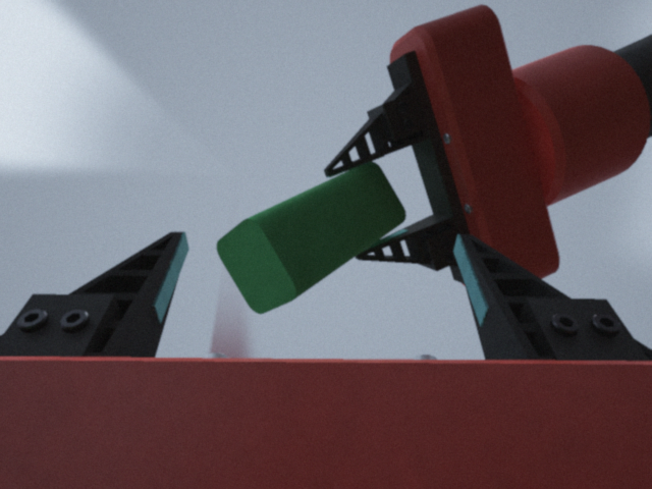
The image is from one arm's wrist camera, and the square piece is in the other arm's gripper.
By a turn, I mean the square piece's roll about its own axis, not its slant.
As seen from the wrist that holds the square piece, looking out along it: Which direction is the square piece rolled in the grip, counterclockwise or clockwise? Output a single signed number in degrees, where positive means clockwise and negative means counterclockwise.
+14

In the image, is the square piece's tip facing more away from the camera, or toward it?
toward

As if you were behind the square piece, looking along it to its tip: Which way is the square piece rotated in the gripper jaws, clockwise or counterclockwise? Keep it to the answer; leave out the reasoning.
clockwise

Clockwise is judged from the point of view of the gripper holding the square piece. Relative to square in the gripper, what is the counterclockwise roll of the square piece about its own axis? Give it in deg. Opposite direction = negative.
-14

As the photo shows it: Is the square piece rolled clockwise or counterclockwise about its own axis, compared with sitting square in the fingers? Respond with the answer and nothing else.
counterclockwise
